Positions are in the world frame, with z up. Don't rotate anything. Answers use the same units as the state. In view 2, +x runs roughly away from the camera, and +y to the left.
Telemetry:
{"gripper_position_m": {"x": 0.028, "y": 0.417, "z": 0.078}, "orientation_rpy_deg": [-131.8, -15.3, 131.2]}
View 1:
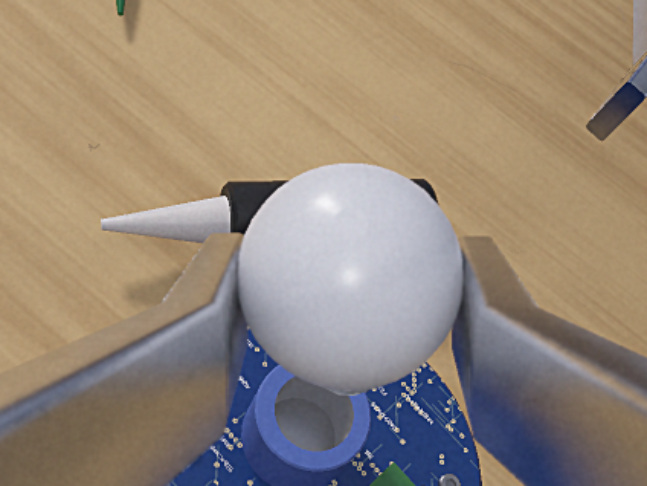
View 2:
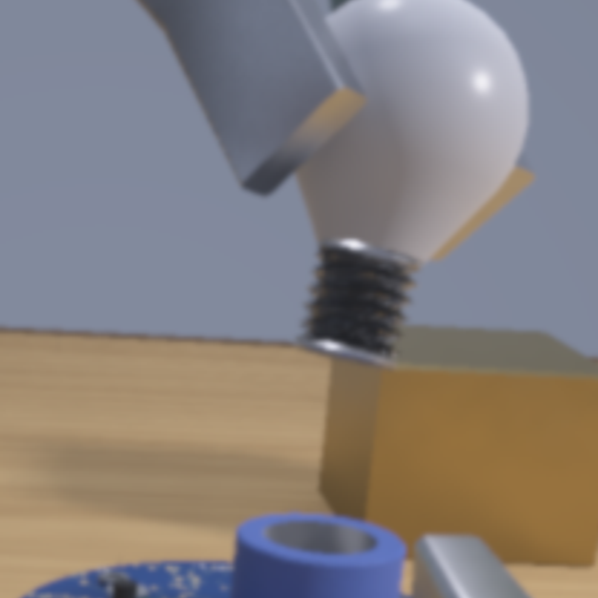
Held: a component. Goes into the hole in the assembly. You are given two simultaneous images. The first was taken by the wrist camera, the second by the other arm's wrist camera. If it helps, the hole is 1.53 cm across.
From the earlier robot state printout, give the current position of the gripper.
{"x": 0.028, "y": 0.417, "z": 0.078}
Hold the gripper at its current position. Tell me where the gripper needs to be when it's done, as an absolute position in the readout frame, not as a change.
{"x": 0.028, "y": 0.417, "z": 0.078}
